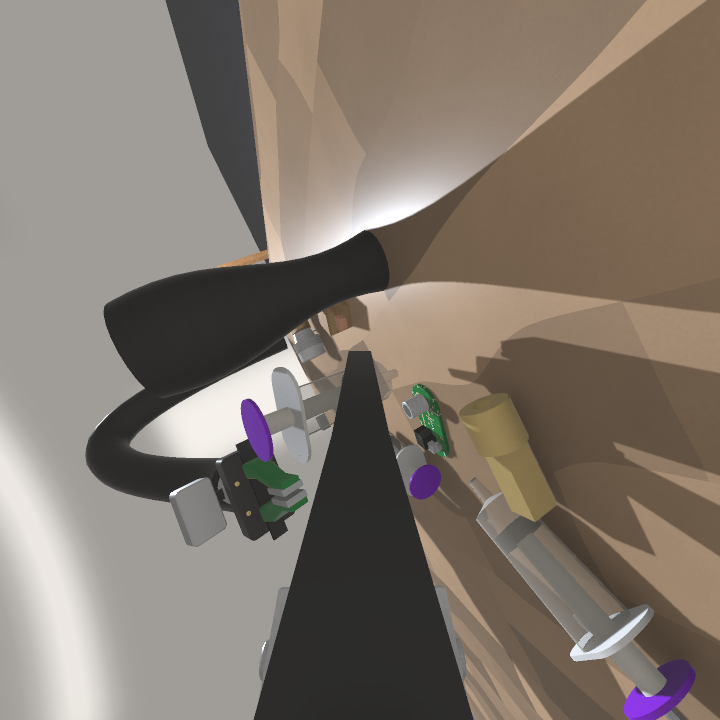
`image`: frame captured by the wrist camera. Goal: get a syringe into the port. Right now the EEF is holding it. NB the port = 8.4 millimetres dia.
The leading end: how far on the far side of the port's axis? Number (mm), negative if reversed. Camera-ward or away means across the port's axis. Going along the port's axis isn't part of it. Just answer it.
-17.7
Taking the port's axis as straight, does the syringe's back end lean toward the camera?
yes
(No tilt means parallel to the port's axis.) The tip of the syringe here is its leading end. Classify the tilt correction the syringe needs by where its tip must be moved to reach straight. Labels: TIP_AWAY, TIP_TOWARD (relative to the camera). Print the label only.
TIP_TOWARD
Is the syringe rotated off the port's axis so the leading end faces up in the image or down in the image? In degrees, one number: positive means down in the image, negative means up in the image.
+2
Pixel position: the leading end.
(395, 372)
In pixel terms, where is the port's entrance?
(407, 410)
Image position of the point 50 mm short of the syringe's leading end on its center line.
(317, 405)
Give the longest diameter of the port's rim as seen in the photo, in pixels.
15 px
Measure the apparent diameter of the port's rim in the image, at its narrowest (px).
5 px
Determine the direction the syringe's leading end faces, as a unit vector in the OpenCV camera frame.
[0.75, -0.26, 0.60]
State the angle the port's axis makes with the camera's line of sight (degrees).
70 degrees
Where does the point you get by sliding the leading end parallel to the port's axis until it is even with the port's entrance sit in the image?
(398, 371)
